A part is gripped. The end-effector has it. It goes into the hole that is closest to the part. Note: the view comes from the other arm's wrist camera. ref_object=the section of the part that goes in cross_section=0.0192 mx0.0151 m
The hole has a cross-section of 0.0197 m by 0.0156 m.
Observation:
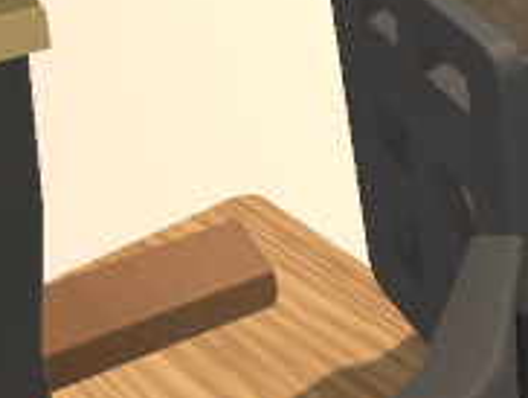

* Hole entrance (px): (454, 197)
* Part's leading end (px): (257, 261)
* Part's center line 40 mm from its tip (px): (60, 334)
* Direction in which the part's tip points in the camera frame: [0.80, -0.35, 0.48]
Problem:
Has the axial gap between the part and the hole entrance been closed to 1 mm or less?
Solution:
No
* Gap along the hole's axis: 44.2 mm
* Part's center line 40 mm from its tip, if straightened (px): (55, 327)
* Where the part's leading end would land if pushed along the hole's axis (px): (453, 196)
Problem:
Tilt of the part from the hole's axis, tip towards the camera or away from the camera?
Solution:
Away
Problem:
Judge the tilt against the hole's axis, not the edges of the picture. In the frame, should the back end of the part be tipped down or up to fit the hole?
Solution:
up
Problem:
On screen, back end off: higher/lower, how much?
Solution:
Lower, 2°
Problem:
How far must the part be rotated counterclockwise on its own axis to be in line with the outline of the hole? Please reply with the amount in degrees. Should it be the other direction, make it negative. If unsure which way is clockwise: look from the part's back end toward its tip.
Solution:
+17
